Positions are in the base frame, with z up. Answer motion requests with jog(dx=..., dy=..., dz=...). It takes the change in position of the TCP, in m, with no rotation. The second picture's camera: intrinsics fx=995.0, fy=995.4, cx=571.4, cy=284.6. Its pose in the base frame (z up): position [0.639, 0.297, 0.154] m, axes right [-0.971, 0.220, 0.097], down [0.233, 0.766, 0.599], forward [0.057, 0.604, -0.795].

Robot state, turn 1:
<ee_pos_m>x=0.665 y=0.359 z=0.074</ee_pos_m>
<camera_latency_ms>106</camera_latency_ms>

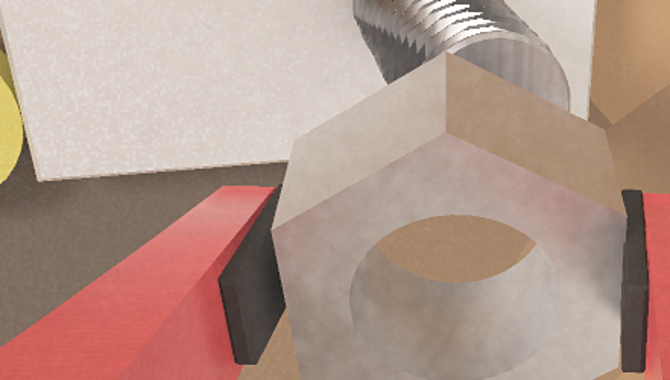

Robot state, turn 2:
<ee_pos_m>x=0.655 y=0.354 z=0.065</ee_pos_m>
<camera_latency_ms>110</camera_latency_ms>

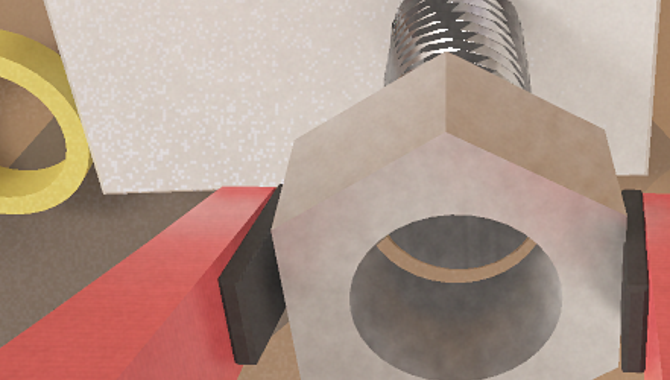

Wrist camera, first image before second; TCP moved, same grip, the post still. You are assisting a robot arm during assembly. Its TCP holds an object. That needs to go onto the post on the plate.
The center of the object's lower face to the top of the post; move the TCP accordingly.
jog(dx=0.000, dy=0.001, dz=-0.003)
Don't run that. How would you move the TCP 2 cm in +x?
jog(dx=0.020, dy=0.000, dz=0.000)
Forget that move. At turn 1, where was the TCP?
x=0.665 y=0.359 z=0.074
